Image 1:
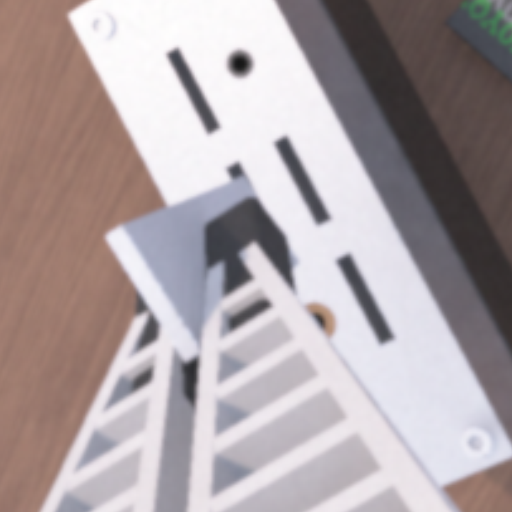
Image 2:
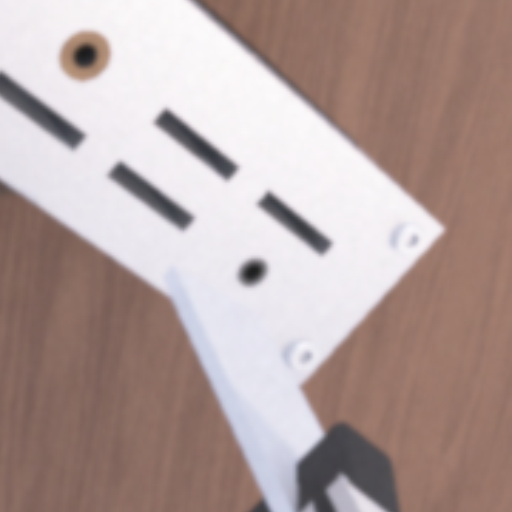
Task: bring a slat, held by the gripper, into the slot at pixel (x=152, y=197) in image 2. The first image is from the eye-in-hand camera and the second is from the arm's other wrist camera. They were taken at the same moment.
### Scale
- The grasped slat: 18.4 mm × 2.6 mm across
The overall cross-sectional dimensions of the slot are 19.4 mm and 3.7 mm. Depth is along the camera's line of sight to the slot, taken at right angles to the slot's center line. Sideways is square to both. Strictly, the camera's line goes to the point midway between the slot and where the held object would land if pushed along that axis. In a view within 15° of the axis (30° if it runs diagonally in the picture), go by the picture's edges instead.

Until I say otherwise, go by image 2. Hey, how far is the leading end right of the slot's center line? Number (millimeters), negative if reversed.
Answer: -2.1

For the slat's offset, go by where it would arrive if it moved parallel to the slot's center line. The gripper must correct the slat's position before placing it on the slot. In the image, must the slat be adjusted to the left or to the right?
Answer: To the right
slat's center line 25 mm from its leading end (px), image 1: [239, 239]

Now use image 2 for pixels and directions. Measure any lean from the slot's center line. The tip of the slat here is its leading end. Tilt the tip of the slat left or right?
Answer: Left

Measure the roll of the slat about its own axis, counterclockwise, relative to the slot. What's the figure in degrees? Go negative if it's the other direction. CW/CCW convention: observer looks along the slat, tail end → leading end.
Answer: 5

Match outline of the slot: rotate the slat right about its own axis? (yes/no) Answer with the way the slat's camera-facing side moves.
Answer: yes
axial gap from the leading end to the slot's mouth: 35.2 mm
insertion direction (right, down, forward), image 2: [-0.40, -0.53, 0.75]
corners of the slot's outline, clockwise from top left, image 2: [119, 159], [197, 217], [183, 233], [105, 175]
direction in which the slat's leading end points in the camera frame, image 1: [0.24, -0.05, 0.97]
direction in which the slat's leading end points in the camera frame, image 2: [-0.31, -0.61, 0.73]
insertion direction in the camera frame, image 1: [0.35, -0.10, 0.93]
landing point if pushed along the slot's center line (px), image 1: [316, 195]
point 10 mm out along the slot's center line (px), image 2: [173, 224]
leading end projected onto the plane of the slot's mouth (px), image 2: [131, 190]
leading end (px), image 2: [211, 295]
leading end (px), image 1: [266, 222]

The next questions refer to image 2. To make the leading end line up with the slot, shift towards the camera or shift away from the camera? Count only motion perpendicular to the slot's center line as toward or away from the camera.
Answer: away

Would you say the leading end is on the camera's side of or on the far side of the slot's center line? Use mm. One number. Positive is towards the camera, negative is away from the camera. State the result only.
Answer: 3.5
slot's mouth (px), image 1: [302, 180]
